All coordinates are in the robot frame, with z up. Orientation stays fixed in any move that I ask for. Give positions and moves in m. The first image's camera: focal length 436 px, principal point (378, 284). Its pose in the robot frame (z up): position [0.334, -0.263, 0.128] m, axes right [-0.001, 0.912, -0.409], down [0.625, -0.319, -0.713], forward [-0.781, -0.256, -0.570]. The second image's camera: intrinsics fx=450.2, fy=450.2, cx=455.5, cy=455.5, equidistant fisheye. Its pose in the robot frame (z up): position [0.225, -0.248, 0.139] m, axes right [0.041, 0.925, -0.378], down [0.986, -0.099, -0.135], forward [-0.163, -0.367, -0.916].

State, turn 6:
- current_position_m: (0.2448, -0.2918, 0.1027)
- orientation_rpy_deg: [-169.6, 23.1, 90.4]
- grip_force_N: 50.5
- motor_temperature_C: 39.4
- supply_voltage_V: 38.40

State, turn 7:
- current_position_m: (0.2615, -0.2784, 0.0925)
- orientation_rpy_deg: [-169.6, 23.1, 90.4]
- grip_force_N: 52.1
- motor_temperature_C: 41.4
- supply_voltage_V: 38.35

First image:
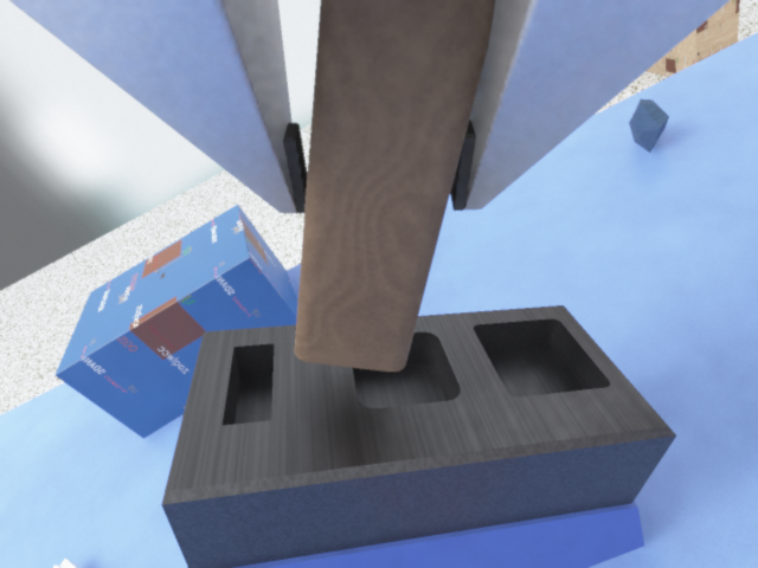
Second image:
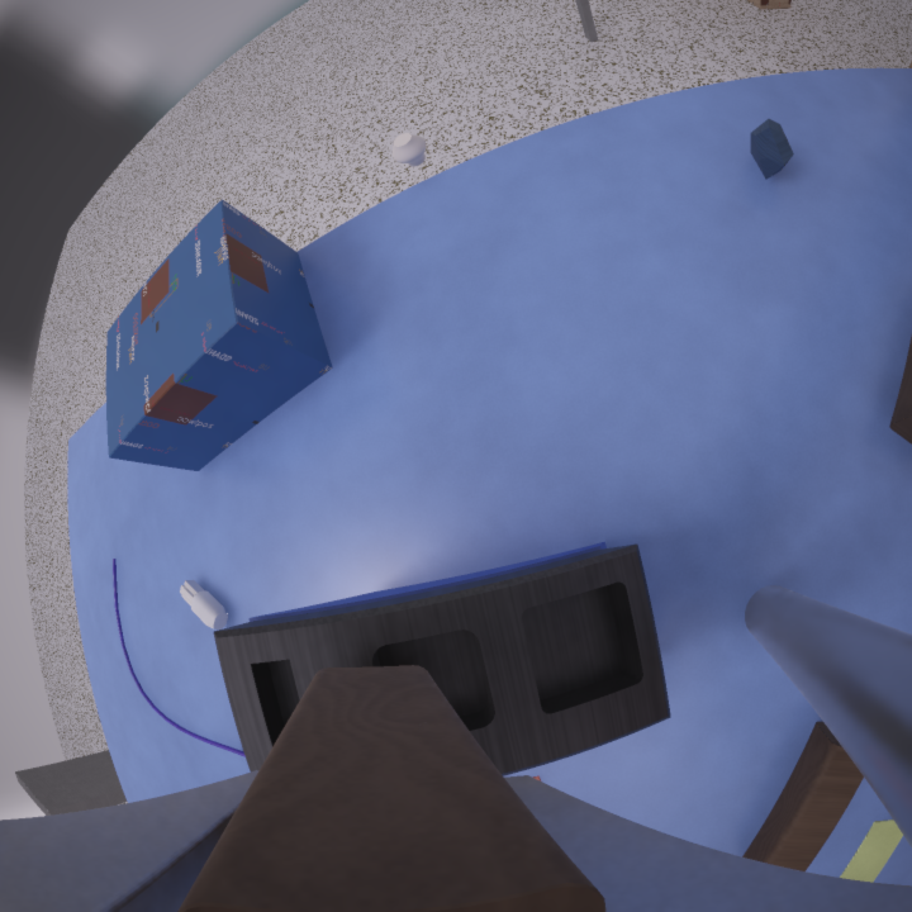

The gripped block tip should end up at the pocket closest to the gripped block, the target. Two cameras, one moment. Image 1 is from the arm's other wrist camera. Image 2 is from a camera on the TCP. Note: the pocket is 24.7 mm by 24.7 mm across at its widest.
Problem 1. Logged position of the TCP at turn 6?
(0.2448, -0.2918, 0.1027)

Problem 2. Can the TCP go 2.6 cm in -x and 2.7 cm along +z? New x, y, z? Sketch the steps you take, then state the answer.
Now at (0.2615, -0.2784, 0.0925)
Move by (-0.0260, 0.0000, 0.0270)
x: 0.2615 - 0.0260 = 0.2355
y: -0.2784 + 0.0000 = -0.2784
z: 0.0925 + 0.0270 = 0.1195
Answer: (0.2355, -0.2784, 0.1195)

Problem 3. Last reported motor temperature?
41.4 C
